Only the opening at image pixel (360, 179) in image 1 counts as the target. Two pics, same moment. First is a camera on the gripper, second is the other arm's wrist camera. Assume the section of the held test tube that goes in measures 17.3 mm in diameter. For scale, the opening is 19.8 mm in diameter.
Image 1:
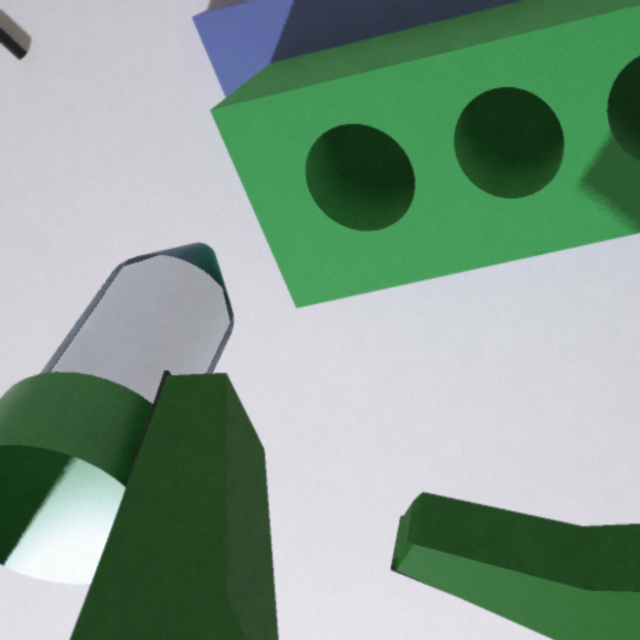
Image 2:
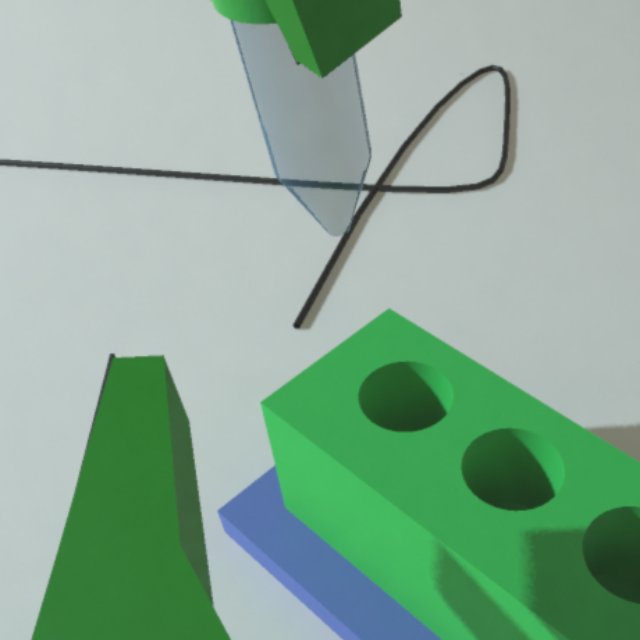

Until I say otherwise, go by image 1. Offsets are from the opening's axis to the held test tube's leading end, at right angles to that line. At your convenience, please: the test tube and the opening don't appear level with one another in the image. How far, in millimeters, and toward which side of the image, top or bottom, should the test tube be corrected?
Toward the top, 1.8 mm
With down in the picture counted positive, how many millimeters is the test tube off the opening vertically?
1.8 mm
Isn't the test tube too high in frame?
No
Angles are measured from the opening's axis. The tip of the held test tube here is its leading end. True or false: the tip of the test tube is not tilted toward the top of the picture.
False
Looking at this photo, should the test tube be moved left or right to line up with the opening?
It should be moved right.
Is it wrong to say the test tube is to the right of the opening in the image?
Yes
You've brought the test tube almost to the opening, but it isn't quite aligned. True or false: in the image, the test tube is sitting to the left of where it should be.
True
